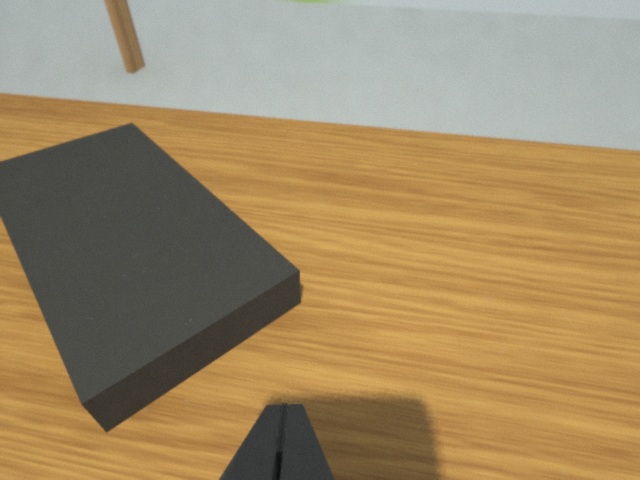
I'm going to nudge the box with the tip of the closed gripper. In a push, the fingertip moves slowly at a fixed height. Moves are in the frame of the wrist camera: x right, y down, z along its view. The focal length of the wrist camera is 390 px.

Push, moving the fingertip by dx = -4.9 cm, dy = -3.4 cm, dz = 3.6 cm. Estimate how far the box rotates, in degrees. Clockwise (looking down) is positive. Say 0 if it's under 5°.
0
